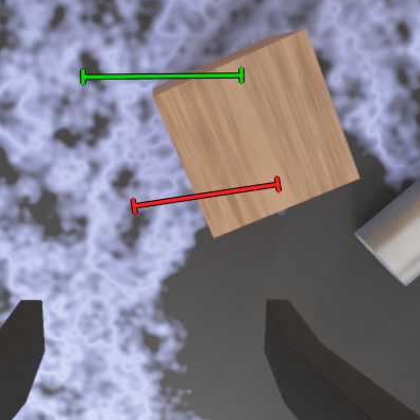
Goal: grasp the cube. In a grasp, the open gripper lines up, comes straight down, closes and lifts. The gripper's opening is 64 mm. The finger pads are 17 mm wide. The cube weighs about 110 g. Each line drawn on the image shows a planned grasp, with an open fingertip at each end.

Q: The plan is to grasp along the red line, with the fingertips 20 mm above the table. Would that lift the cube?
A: No.
